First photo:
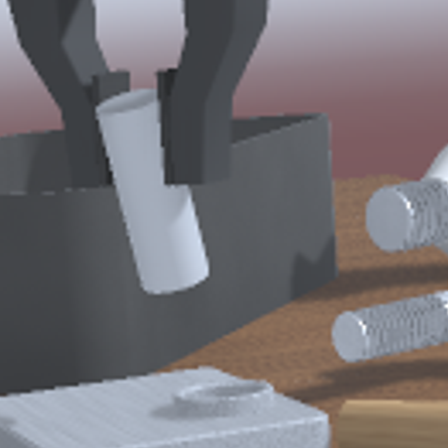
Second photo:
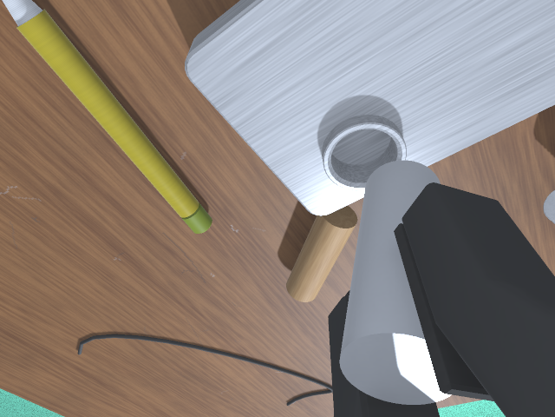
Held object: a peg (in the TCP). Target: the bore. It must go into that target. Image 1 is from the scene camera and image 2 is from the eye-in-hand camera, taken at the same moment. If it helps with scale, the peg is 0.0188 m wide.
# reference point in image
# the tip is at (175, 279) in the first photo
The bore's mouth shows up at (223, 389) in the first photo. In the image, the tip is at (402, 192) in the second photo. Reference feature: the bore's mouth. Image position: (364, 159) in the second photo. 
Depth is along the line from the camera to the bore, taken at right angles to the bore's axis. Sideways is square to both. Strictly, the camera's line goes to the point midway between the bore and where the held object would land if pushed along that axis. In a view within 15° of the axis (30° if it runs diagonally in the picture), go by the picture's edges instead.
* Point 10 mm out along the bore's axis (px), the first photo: (220, 353)
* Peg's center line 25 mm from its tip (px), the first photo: (154, 194)
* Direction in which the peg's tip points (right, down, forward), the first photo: [0.28, 0.87, 0.41]
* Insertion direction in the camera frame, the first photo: [0.10, 0.97, 0.24]
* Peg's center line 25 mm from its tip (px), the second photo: (400, 257)
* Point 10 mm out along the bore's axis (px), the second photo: (369, 178)
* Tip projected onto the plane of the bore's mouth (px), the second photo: (380, 128)
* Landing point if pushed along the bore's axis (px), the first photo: (184, 388)
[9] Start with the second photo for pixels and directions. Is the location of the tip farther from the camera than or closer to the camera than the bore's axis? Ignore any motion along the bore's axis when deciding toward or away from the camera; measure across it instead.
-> Closer
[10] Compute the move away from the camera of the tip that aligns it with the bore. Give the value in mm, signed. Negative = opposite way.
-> 9.9
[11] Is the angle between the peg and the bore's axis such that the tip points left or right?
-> Right
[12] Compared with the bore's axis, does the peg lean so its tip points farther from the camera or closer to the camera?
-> Farther
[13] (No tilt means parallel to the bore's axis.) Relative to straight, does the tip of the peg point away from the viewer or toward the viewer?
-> away
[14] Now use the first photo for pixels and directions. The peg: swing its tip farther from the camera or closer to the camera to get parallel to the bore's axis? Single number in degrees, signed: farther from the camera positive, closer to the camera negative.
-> -12
